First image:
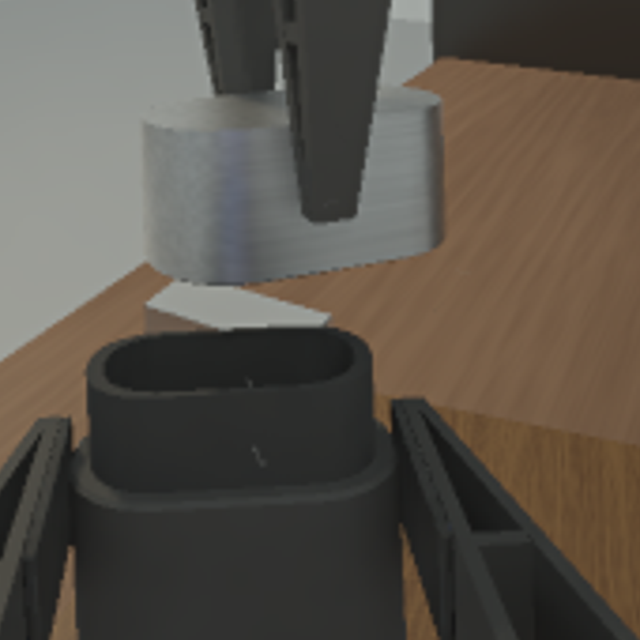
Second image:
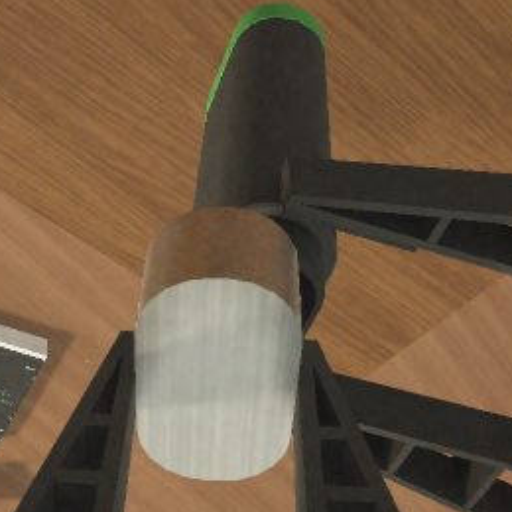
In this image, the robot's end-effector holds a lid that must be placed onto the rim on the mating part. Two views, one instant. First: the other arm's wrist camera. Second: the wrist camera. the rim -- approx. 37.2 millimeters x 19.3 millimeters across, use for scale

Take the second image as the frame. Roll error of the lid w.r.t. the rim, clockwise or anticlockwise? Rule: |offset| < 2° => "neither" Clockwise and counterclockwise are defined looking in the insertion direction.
anticlockwise
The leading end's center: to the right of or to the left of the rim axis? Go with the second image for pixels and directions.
left
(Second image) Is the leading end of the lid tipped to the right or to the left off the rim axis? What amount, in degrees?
left, 1.4°
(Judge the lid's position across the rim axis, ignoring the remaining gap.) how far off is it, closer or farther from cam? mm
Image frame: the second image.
closer, 12.9 mm
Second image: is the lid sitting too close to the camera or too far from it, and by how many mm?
too close to the camera, 12.9 mm
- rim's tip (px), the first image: (229, 358)
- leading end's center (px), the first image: (297, 242)
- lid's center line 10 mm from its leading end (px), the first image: (294, 171)
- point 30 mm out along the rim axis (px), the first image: (218, 128)
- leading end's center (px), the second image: (218, 312)
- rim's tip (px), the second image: (252, 330)
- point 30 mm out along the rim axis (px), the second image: (247, 443)
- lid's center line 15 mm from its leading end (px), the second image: (216, 370)
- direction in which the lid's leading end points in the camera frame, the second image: [0.12, -0.65, 0.75]
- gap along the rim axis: 11.6 mm
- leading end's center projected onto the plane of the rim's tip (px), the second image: (222, 273)
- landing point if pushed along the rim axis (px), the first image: (301, 324)
